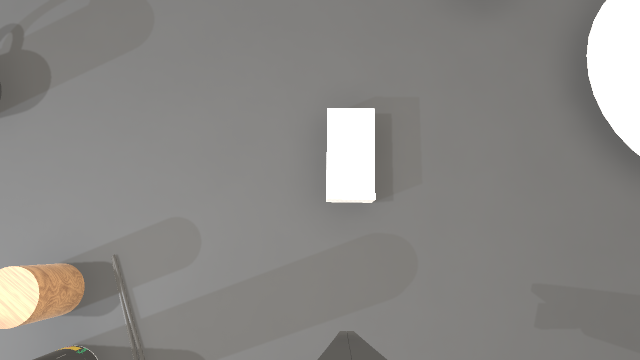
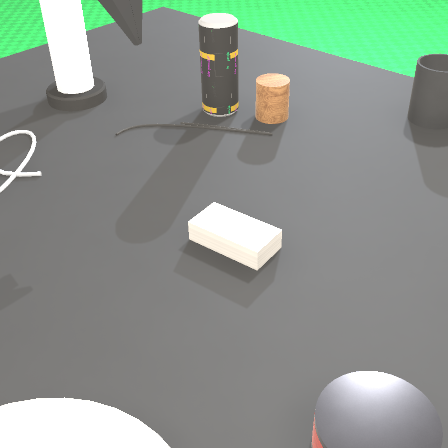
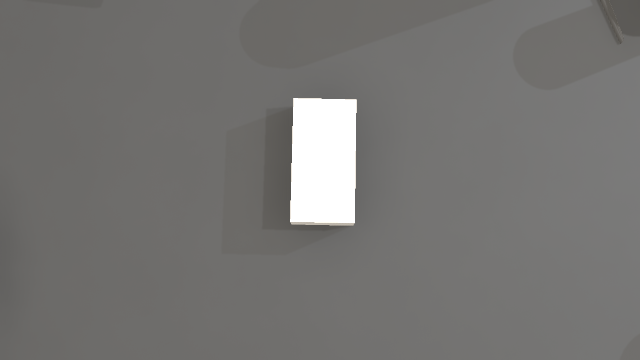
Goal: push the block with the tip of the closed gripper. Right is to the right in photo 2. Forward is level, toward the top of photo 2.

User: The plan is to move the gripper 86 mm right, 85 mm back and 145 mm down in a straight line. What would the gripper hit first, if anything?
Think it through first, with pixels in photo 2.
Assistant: Path of the gripper's tip: (138, 44) to (229, 213)
Height above the table: 182 mm to 38 mm
Nothing is in the way.
Answer: Nothing
